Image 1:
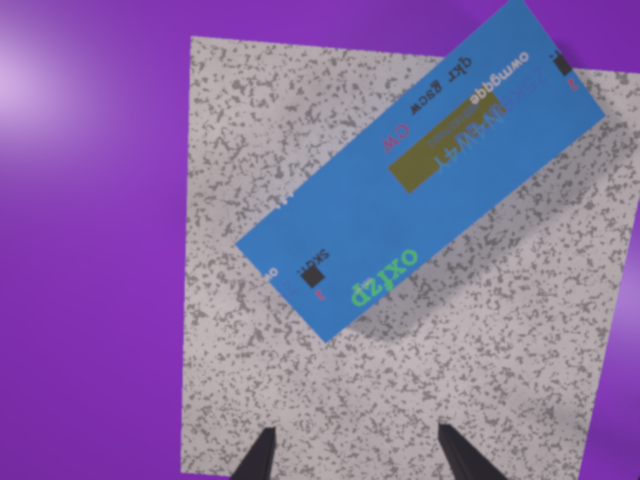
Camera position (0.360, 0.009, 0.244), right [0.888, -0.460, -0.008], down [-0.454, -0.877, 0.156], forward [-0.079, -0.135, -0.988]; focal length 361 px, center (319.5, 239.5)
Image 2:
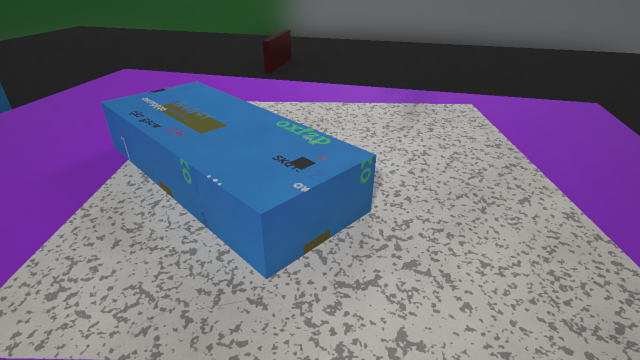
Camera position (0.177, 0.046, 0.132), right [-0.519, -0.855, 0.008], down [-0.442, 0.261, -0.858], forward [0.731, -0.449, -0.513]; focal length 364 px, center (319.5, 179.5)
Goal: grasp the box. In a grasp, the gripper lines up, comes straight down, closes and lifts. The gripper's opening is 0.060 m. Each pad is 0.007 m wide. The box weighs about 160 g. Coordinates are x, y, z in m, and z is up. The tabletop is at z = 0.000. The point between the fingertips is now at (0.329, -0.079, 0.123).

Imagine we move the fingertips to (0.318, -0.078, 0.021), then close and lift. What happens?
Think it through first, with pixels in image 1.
Open fingertips: (281, 333) and (373, 331)
Their height above the table: 0.021 m
Way in: clear.
The fingers overlap it by 0.018 m from their tips.
They meet a corner or a slope.
That's too steep for friction to hold.
Answer: It slips out as the fingers close.
